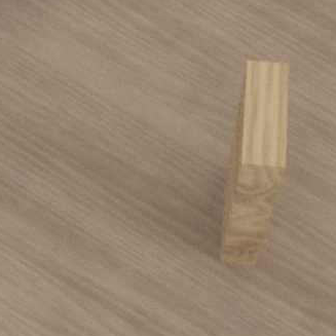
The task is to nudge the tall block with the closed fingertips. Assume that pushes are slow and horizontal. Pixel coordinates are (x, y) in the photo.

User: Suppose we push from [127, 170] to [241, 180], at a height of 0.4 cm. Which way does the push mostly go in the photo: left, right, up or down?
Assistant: right

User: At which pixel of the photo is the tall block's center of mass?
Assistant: [251, 171]

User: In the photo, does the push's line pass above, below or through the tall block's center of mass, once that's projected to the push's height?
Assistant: Above it

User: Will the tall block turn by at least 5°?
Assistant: Yes
